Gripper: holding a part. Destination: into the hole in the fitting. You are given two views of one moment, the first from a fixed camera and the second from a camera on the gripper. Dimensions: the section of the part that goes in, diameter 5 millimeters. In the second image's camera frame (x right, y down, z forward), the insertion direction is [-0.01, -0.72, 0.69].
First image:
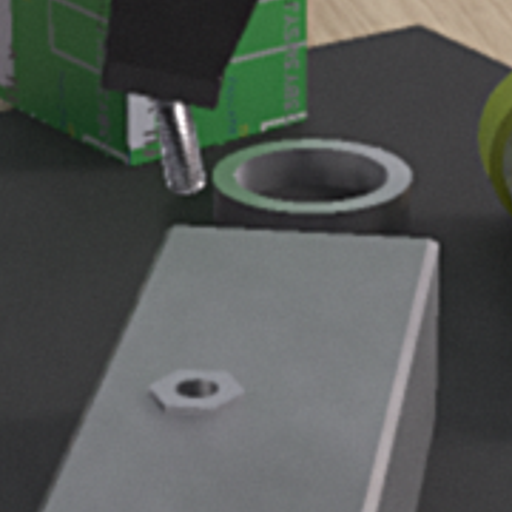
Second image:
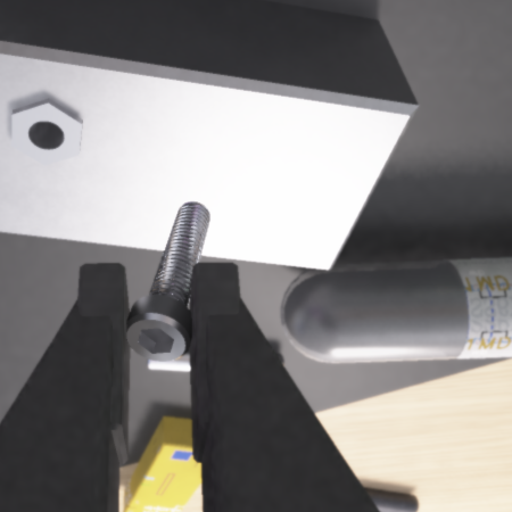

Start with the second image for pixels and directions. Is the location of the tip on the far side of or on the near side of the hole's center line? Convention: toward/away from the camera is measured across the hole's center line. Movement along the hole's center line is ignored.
near side

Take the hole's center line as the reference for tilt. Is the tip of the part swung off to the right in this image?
Yes.

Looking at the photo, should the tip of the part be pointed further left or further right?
It should be pointed further left.

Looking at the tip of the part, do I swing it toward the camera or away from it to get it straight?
Toward

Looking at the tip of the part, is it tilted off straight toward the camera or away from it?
Away

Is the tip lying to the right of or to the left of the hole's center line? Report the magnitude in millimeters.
23 mm right

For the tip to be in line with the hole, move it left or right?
left
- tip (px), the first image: [186, 184]
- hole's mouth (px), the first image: [196, 388]
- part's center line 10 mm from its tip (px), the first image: [175, 123]
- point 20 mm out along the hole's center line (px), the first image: [195, 247]
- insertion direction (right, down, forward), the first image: [-0.01, 0.94, 0.34]
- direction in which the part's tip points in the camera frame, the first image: [0.11, 0.84, 0.54]
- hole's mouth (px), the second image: [46, 135]
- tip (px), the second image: [194, 214]
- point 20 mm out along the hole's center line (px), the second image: [29, 222]
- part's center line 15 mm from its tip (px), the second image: [173, 284]
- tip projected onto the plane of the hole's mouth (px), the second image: [190, 130]
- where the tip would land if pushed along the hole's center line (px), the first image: [187, 315]

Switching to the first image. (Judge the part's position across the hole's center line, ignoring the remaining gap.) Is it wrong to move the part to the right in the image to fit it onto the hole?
No
